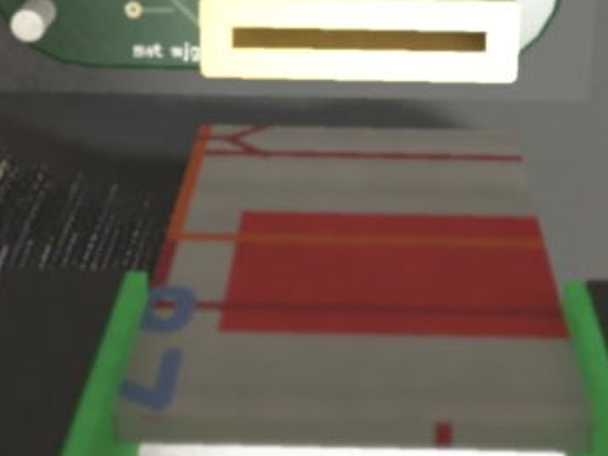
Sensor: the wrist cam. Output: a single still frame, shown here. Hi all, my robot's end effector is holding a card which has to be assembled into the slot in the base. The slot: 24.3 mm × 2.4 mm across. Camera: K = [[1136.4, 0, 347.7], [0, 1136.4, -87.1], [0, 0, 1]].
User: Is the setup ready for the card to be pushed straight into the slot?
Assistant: Yes. It's lined up and straight, so guide it straight in.
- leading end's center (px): (357,139)
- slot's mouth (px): (359,39)
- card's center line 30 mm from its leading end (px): (352,407)
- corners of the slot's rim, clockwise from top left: (230,25), (488,30), (487,54), (230,49)
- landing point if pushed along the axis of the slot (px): (359,39)
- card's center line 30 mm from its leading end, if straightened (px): (352,407)
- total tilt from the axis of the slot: 0°
